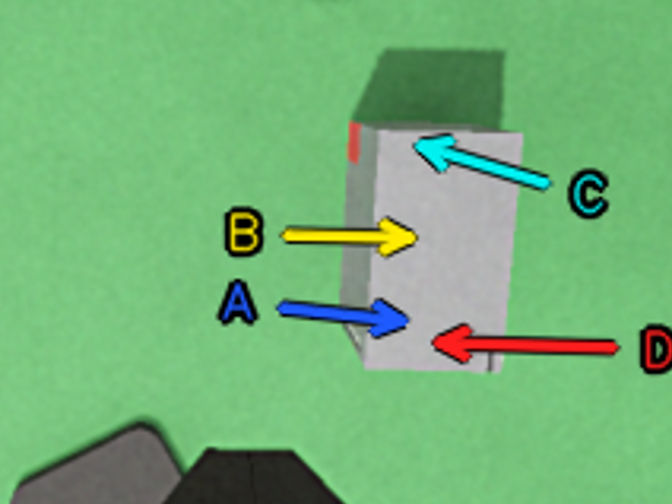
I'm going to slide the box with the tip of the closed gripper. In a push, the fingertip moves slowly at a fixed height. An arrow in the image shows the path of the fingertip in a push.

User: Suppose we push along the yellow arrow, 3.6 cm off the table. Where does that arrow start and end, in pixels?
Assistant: From (287, 235) to (409, 237)

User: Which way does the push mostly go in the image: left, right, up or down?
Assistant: right

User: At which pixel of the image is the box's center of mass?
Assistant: (419, 237)

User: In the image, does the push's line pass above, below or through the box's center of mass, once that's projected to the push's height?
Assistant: Through it

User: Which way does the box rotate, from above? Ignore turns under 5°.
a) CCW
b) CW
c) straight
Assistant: c
